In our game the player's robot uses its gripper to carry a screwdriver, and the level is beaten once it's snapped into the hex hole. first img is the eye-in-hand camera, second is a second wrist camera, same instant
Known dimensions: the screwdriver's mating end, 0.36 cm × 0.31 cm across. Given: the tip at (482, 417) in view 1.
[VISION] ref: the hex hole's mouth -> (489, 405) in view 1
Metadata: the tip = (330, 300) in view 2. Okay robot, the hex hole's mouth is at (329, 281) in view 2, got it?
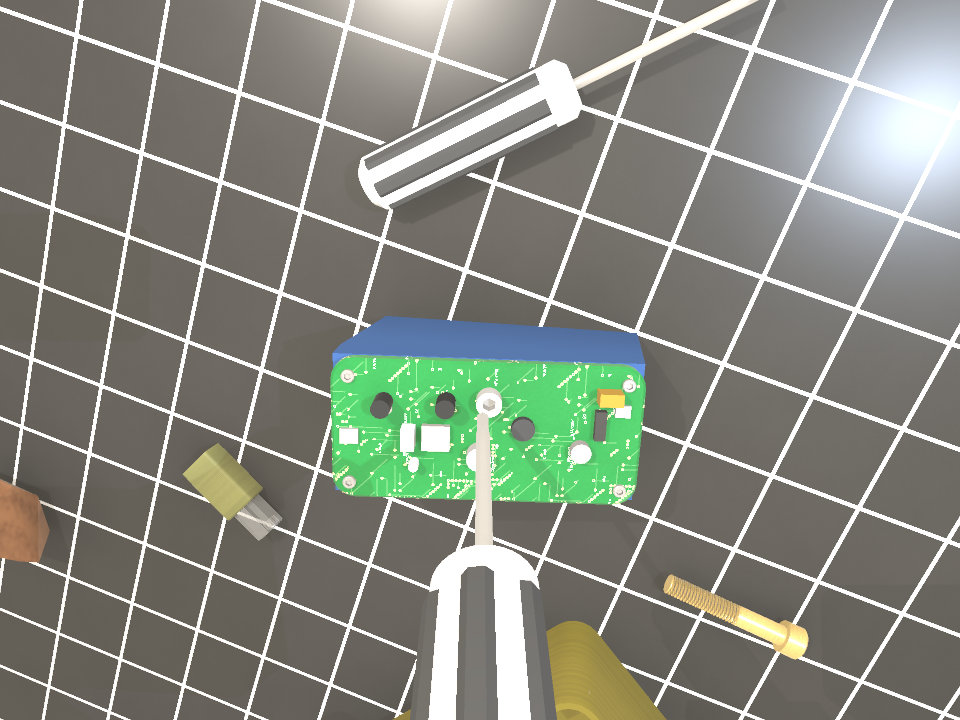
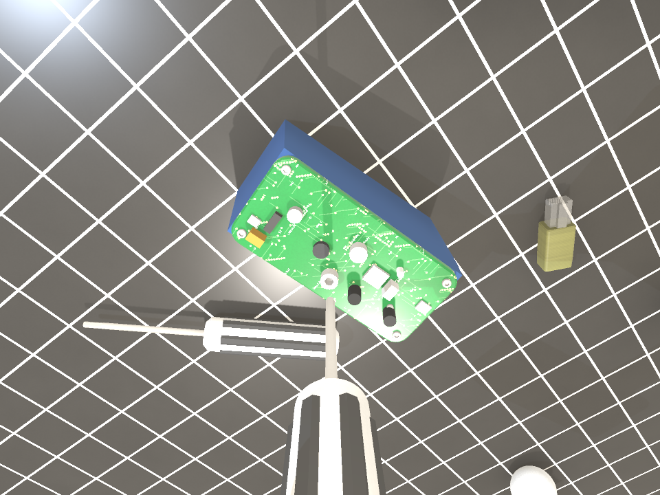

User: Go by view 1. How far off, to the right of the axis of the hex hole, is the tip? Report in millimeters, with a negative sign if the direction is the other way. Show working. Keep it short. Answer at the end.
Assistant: Tip at (482, 417), hex hole at (489, 405)
Gap along the axis ≈ 12.8 mm
Pushed straight in, it lands at (482, 403)
Its miss has a component of 6.3 px left
Scale that way ≈ 3.38 px/mm
Offset = 6.3 / 3.38 = 1.9 mm
Answer: -1.9

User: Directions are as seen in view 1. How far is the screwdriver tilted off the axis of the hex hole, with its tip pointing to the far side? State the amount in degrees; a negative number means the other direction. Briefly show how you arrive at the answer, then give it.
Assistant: Tip at (482, 417)
50 mm back along its center line: (483, 524)
If it were straight, that would be at (482, 498)
The difference has a component of 26.4 px to the far side
At about 4.36 px/mm, that's 26.4 / 4.36 = 6.1 mm
Its rear end leans asin(6.1 / 50) = 7° that way, so its tip points to the near side
Answer: -7

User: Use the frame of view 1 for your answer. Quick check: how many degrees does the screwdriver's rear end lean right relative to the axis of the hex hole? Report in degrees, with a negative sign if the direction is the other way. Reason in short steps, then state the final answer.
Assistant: Tip at (482, 417)
50 mm back along its center line: (483, 524)
If it were straight, that would be at (482, 498)
The difference has a component of 1.5 px right
At about 4.79 px/mm, that's 1.5 / 4.79 = 0.3 mm
Its rear end leans asin(0.3 / 50) = 0° that way
Answer: 0

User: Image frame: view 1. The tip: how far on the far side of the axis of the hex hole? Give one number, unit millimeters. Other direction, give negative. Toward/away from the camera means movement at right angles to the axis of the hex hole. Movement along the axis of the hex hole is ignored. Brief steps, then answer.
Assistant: View 1: tip at (482, 417), hex hole at (489, 405)
View 2: tip at (330, 300), hex hole at (329, 281)
Let g be the gap along the axis, d the offset away from view 1's camera, and s the offset to the right in view 1
s ≈ -1.9 mm
In view 1 it looks 3.4 mm out along the axis: 0.32 g + 0.95 d + 0.01 s = 3.4
In view 2 it looks 7.4 mm out along the axis: 0.48 g - 0.78 d - 0.4 s = 7.4
Solving: g = 12.7 mm, d = -0.7 mm
Answer: -0.7

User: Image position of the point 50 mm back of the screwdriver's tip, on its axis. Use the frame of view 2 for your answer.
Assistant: (331, 368)

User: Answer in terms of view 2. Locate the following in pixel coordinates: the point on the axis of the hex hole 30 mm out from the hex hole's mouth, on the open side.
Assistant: (324, 319)

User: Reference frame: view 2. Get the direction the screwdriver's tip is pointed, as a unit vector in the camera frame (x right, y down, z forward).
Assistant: [-0.01, -0.31, 0.95]

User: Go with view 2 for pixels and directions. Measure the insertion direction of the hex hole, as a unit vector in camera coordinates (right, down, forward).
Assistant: [0.05, -0.41, 0.91]

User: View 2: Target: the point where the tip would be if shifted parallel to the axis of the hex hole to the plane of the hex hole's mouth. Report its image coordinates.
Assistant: (331, 285)

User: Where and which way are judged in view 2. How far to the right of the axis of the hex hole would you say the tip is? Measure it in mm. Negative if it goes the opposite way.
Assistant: 1.3
